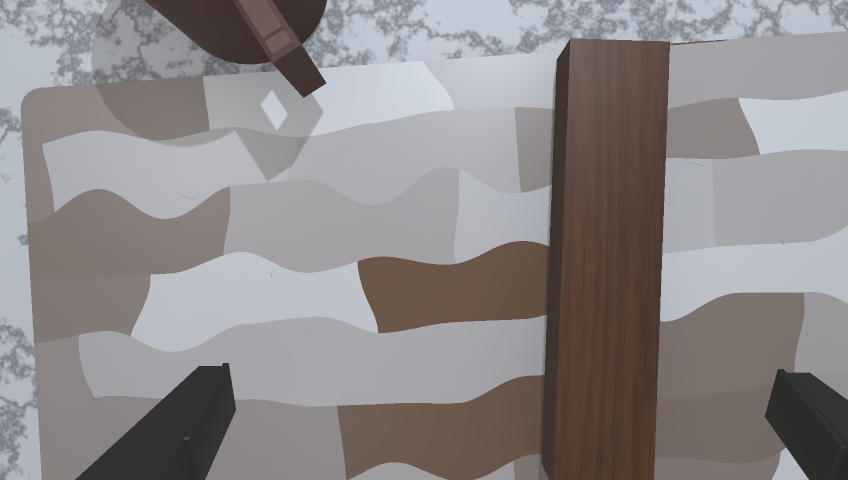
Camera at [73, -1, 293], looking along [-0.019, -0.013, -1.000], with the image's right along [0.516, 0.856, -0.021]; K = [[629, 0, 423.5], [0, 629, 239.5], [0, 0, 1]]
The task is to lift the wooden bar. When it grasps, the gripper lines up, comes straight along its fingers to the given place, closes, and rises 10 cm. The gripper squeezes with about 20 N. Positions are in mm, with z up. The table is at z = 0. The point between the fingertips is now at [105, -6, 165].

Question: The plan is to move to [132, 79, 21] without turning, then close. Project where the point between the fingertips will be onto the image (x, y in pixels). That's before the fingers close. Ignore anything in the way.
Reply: [667, 266]

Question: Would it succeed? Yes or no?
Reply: Yes
